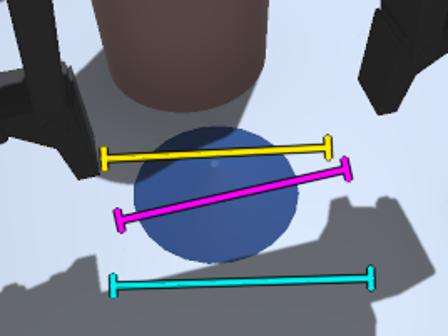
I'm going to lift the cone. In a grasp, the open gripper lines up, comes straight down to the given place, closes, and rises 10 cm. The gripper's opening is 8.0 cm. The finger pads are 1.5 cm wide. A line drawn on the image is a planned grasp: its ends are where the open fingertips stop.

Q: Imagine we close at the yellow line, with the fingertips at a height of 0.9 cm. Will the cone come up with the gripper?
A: No
